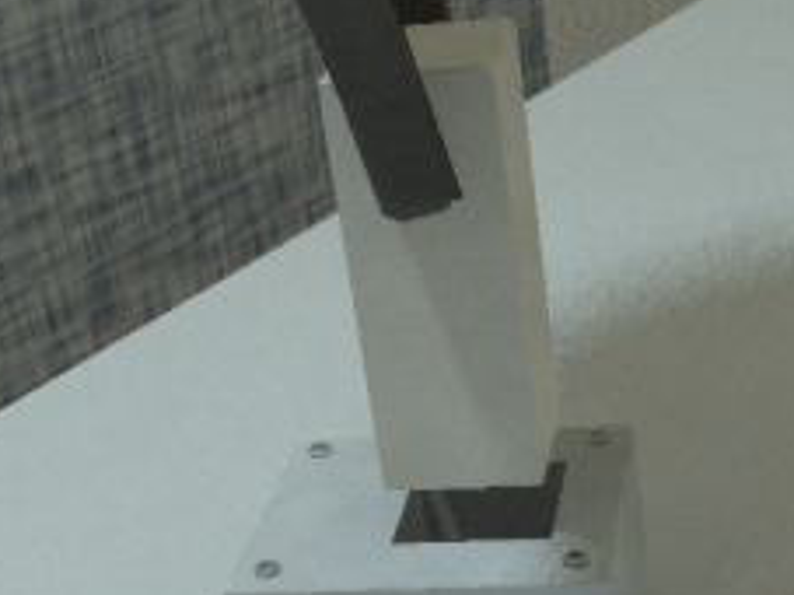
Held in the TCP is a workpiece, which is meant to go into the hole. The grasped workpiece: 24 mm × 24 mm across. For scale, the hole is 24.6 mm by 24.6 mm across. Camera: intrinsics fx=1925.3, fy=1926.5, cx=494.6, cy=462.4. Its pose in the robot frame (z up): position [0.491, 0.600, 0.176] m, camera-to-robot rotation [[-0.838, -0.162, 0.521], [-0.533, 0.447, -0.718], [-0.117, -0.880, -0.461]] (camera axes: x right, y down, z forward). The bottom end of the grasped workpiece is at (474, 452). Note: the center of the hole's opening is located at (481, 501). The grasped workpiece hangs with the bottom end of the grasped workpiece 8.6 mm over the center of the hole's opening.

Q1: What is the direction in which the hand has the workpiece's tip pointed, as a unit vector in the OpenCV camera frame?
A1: [0.12, 0.88, 0.46]
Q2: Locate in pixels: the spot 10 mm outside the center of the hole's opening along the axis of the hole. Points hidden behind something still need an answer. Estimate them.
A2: (473, 444)
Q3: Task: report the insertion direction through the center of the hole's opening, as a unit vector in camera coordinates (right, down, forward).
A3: [0.12, 0.88, 0.46]
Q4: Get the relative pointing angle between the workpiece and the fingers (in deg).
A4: 11.8
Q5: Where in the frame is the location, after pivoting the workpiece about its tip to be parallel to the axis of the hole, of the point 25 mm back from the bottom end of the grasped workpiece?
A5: (454, 303)
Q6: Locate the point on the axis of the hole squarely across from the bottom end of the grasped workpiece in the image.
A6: (474, 452)
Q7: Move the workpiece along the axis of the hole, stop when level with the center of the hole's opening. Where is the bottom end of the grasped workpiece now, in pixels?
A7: (481, 501)
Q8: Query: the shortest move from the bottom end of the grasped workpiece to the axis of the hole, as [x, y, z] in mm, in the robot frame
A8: [0.0, 0.0, 0.0]
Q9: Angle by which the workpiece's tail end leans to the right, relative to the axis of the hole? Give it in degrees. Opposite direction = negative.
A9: 0.0
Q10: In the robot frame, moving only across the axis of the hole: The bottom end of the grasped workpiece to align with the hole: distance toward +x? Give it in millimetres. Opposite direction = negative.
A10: 0.0
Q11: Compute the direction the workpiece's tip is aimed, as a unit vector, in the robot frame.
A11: [0.00, 0.00, -1.00]
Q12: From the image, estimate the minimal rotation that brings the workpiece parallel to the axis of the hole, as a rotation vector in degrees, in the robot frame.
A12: [0, 0, 0]
